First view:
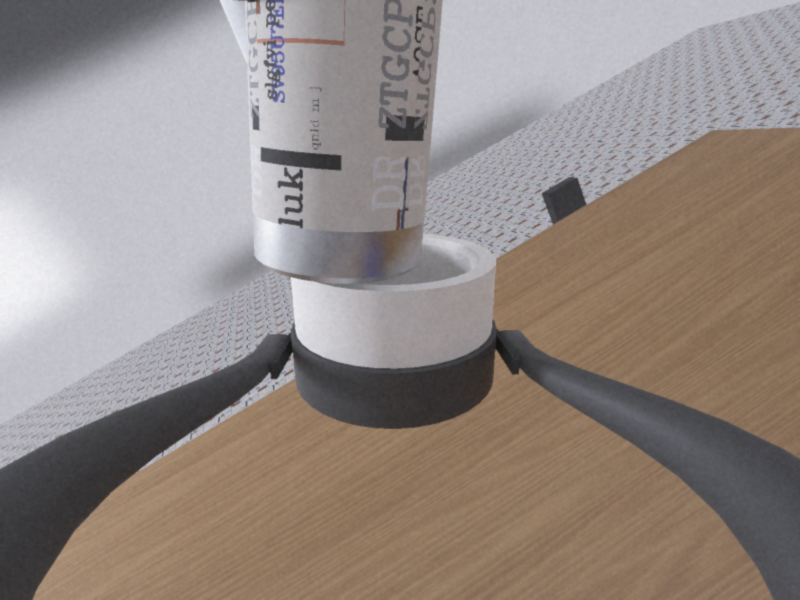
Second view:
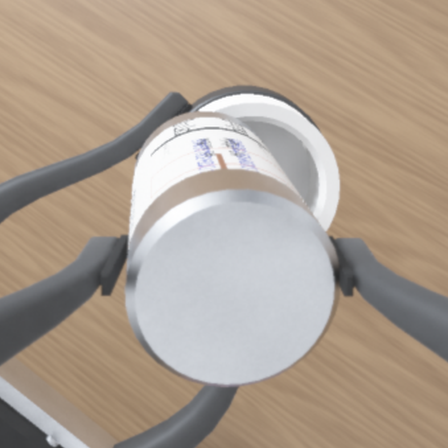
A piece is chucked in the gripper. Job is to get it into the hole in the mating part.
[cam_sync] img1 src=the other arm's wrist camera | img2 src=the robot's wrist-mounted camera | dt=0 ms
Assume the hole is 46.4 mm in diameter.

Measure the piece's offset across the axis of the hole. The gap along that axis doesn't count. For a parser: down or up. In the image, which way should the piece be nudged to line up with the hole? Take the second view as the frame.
down
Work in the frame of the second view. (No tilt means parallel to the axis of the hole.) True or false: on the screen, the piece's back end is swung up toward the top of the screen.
False
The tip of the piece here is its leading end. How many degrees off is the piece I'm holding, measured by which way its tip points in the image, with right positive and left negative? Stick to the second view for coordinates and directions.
-3°
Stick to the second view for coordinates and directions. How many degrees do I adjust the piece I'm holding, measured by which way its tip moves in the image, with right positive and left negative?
3°
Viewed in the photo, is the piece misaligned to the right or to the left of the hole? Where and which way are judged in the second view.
Left
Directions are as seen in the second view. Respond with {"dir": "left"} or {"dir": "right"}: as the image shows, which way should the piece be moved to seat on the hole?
{"dir": "right"}
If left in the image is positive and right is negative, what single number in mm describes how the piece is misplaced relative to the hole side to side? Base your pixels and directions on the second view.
+16.2 mm
